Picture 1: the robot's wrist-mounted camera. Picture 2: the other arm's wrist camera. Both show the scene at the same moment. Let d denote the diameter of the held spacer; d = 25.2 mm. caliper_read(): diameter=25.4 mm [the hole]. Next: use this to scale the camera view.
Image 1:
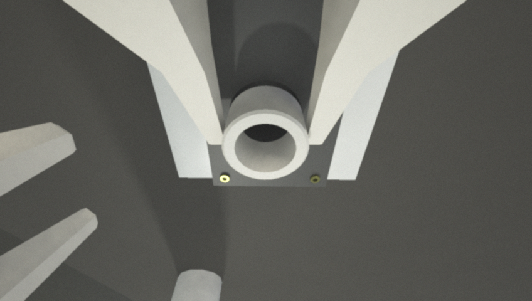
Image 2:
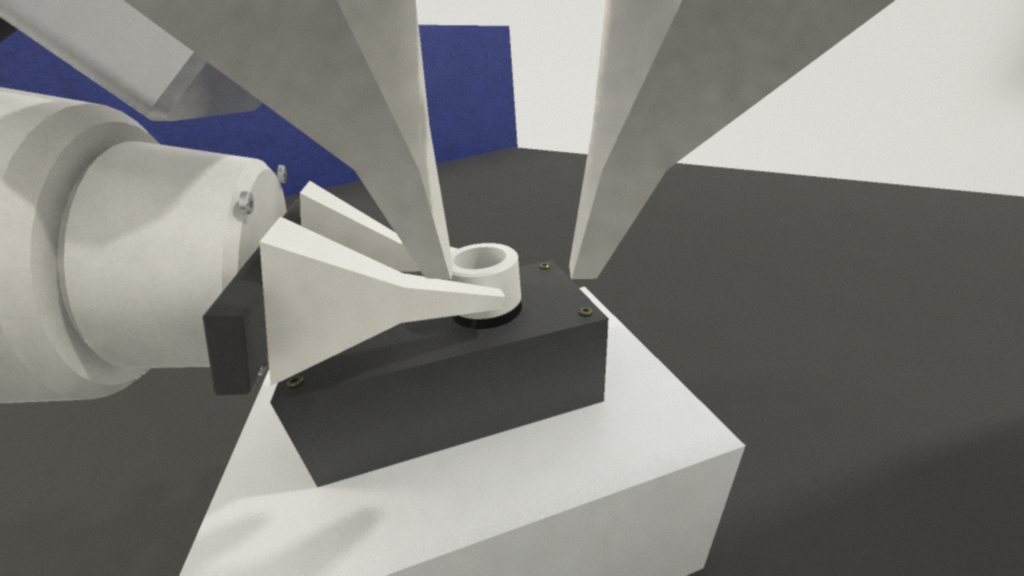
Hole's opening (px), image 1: (265, 115)
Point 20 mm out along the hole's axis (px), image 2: (479, 257)
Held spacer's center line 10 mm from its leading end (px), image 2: (481, 273)
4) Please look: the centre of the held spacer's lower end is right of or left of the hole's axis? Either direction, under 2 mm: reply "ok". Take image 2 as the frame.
ok
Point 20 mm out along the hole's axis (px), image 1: (265, 149)
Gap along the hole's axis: 4.1 mm
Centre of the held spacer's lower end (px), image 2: (485, 298)
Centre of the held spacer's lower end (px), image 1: (265, 121)
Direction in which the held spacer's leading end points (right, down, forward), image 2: [0.08, 0.87, 0.49]
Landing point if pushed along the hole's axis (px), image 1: (265, 115)
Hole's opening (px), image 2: (486, 308)
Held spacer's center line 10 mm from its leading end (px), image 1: (265, 138)
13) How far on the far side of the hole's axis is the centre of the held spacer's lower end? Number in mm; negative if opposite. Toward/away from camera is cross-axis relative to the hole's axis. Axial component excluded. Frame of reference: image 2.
0.0
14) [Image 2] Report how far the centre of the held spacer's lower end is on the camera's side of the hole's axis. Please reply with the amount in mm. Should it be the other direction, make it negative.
0.0
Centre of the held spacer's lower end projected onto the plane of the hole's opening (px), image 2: (486, 308)
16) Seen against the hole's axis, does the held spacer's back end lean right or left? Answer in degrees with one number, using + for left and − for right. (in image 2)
0.0
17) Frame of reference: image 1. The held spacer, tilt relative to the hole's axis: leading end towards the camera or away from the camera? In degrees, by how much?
0.0°
